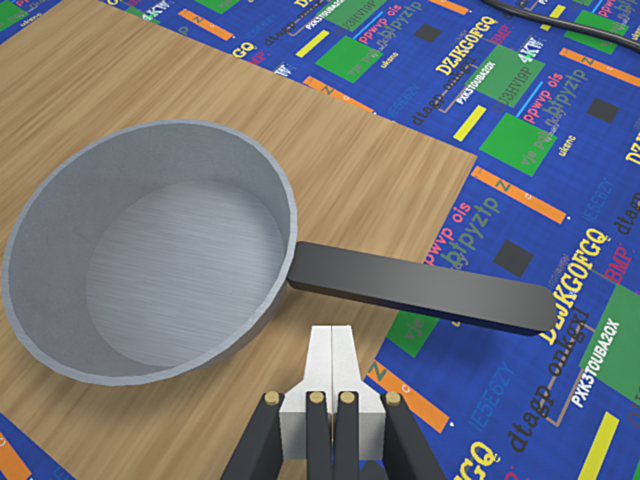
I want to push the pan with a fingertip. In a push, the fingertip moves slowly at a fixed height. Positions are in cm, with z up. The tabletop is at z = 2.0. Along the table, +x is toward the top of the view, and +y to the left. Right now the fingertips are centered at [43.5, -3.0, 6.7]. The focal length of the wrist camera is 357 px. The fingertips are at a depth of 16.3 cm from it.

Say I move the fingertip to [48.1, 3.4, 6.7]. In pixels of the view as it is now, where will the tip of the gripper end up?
[205, 255]

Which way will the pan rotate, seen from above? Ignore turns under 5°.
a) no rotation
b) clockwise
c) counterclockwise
a
